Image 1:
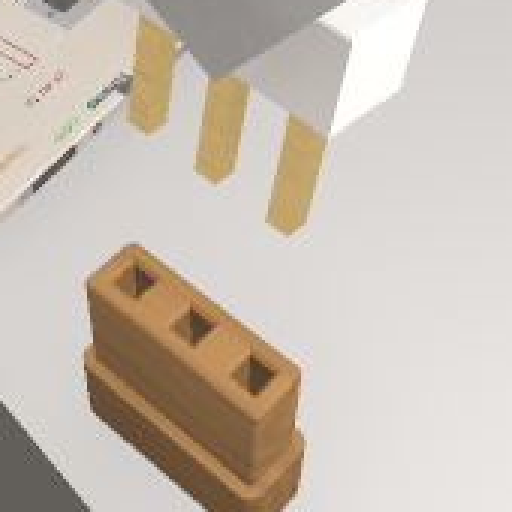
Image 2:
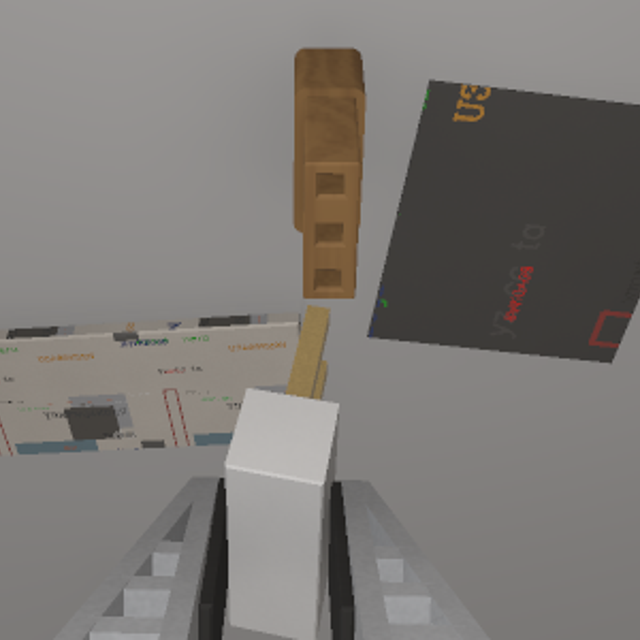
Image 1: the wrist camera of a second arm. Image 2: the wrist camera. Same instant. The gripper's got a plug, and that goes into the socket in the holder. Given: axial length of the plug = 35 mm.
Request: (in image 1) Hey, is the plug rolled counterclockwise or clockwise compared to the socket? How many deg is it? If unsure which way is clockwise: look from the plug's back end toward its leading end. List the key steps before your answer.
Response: Across its leading end, its midline runs from (137, 115) to (296, 230)
Matched to the socket, that would run from (136, 116) to (297, 229)
So it's rolled about 1° clockwise
Answer: clockwise, 1°

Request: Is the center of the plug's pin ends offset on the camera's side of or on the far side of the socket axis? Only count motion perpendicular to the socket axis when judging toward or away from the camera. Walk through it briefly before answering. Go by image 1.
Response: Image 1: leading end at (213, 170), socket at (191, 324)
Image 2: leading end at (316, 367), socket at (330, 235)
Let g be the gap along the axis, d the offset away from image 1's camera, and s the offset to the right in image 1
s ≈ 3.1 mm
In image 1 it looks 19.2 mm out along the axis: 0.53 g + 0.85 d - 0.01 s = 19.2
In image 2 it looks -3.1 mm across the axis (right is positive): -0.77 d - 0.64 s = -3.1
Solving: g = 34.0 mm, d = 1.4 mm
Answer: far side

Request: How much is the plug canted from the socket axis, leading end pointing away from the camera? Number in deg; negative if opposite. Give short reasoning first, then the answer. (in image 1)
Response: If it were straight, the plug would be seen about 39° from end-on
It's seen about 48° from end-on
Its back end leans 48 - 39 = 9° away from the camera, so its leading end points towards the camera
Answer: -9

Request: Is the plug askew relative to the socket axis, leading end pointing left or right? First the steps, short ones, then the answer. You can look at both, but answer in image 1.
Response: Leading end at (213, 170)
10 mm back along its center line: (224, 110)
If it were straight, that would be at (214, 118)
The difference has a component of 9.9 px right
At about 8.27 px/mm, that's 9.9 / 8.27 = 1.2 mm
Its back end leans asin(1.2 / 10) = 7° that way, so its leading end points left
Answer: left

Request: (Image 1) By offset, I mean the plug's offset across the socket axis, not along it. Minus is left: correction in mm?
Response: -3.1 mm
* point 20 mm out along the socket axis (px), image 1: (190, 245)
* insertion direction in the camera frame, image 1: [-0.03, 0.64, 0.76]
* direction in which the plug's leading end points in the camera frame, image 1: [-0.14, 0.74, 0.66]
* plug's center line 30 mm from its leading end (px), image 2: (280, 529)
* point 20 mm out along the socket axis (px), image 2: (333, 310)
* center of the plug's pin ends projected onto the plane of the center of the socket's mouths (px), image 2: (314, 229)
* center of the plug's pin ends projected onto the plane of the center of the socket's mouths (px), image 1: (212, 315)

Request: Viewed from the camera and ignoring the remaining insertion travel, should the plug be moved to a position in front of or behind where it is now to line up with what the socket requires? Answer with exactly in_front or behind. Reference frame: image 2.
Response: behind

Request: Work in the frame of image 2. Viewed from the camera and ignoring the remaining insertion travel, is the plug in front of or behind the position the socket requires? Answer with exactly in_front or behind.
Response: in_front
